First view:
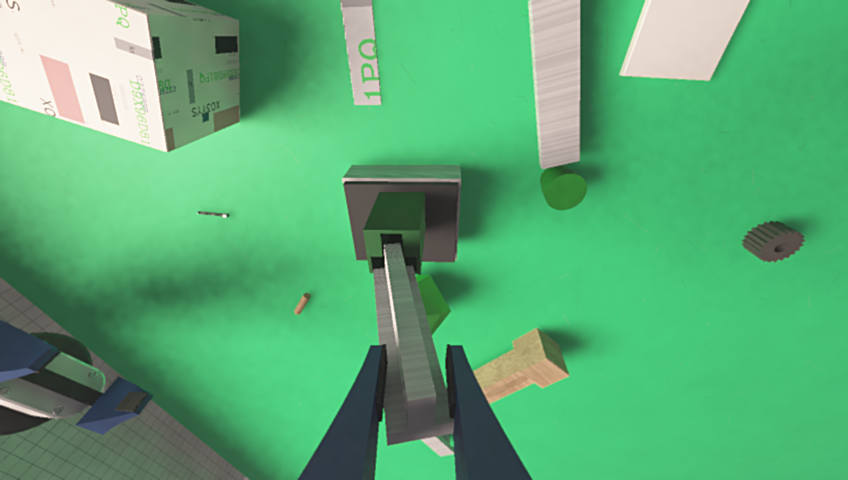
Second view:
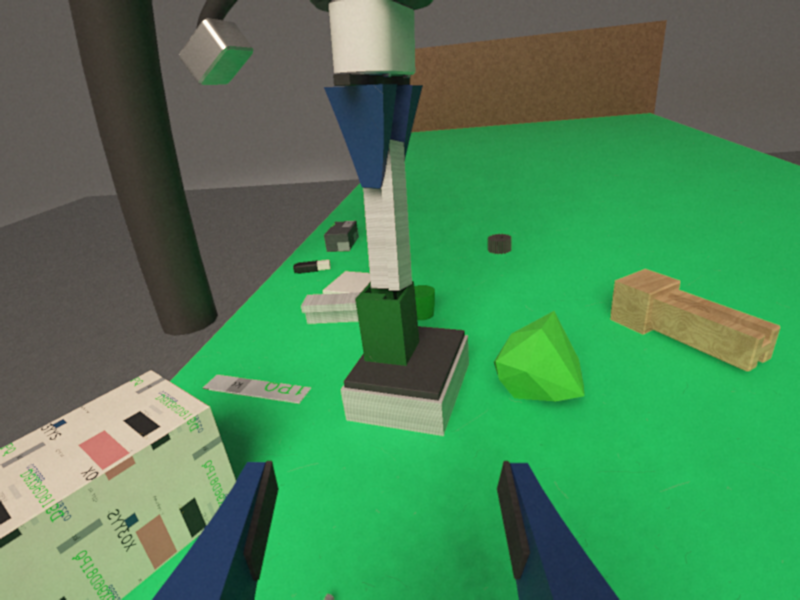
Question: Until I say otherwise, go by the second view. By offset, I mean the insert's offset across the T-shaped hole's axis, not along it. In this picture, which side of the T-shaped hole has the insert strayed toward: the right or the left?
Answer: It has strayed toward the right.
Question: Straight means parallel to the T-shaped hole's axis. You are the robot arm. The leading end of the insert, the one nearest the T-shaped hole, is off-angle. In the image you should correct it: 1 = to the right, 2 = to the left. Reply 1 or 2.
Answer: 1
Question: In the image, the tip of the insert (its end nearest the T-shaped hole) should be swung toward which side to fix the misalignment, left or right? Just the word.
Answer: right
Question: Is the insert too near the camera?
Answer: Yes
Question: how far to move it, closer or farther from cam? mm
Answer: farther, 1.6 mm
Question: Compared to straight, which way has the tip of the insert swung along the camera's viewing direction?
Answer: Toward the camera
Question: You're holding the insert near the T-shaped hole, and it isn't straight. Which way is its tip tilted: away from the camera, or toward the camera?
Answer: toward
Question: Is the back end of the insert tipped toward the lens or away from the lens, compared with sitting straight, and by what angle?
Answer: Away from the lens, 14°
